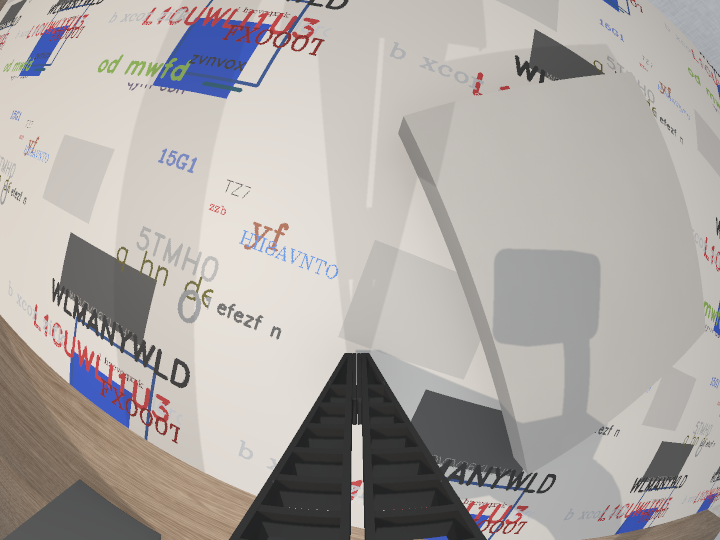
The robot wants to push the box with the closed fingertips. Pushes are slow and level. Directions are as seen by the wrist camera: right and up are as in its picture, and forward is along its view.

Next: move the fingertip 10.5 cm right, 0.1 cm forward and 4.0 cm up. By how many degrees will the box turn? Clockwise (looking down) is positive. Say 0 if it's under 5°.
0
